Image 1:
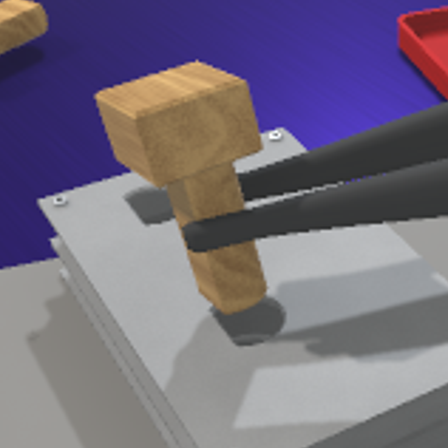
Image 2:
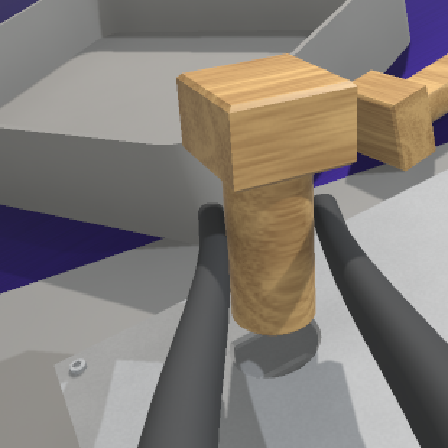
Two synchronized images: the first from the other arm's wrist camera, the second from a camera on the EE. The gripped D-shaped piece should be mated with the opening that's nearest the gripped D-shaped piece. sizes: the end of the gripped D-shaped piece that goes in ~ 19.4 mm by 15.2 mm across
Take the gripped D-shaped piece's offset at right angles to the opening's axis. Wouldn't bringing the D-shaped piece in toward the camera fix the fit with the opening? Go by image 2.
Yes

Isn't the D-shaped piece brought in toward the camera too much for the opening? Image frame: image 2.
No

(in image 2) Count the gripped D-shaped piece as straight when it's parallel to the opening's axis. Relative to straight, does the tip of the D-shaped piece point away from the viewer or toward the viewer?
toward

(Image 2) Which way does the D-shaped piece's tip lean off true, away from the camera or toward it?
Toward

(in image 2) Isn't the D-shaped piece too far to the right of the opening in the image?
Yes

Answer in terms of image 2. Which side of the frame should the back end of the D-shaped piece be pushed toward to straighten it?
Left

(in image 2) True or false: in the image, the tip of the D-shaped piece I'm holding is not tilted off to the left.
False
